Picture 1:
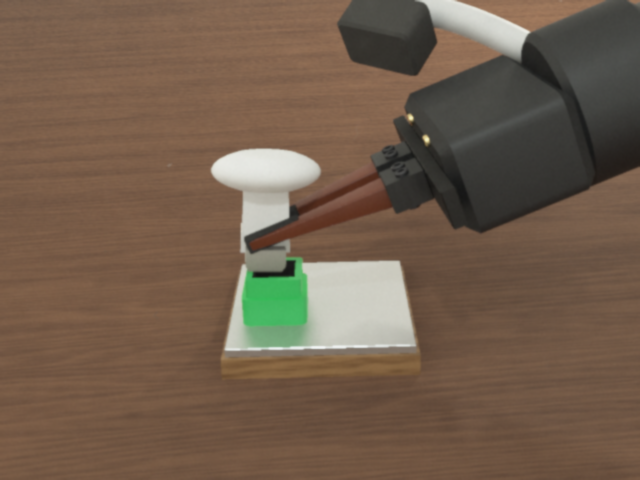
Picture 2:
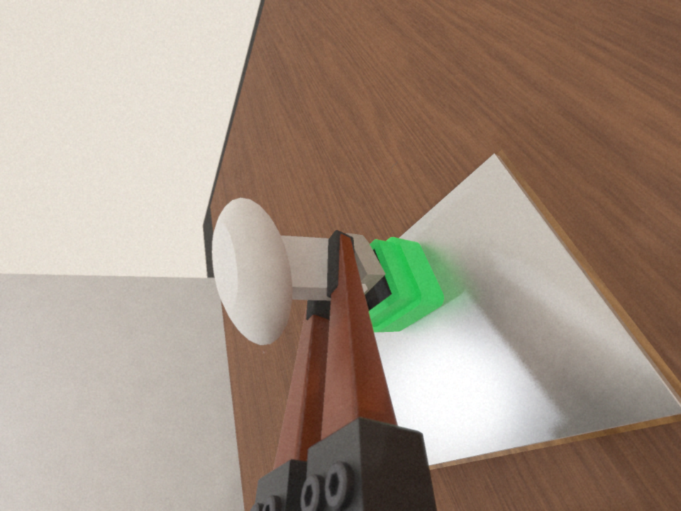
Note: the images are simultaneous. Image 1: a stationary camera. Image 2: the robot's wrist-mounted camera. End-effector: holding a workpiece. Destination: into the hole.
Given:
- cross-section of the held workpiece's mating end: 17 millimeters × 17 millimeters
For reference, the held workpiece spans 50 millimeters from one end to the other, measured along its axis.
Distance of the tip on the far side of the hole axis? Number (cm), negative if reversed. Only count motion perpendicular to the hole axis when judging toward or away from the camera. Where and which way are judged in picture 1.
0.26

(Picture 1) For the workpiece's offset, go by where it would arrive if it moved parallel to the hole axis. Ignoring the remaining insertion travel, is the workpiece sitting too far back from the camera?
Yes.

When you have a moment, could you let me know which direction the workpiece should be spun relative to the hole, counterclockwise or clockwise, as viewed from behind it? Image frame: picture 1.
Clockwise

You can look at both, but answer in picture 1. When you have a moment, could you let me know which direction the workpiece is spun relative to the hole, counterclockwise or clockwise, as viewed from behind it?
Counterclockwise

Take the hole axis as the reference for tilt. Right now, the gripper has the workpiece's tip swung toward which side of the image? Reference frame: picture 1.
Left

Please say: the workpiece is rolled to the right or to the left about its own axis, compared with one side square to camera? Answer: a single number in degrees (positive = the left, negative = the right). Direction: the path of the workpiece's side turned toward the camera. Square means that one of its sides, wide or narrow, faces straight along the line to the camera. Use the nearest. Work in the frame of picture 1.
-2.4
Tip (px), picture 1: [264, 264]
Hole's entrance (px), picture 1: [274, 268]
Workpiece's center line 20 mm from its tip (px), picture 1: [265, 221]
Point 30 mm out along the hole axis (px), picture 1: [271, 203]
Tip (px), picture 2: [364, 269]
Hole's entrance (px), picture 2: [366, 283]
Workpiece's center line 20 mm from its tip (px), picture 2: [318, 267]
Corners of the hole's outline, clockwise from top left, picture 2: [345, 274], [374, 248], [392, 294], [359, 318]
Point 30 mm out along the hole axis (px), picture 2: [291, 277]
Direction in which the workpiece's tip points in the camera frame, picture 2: [0.77, 0.06, 0.63]
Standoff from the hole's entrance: 0.11 cm
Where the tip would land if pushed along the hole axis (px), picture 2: [367, 270]
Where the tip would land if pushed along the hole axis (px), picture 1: [264, 266]

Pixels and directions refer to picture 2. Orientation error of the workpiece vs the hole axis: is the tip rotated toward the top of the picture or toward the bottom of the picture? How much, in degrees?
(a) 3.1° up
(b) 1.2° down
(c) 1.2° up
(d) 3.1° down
a

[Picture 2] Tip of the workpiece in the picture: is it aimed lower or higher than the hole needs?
higher
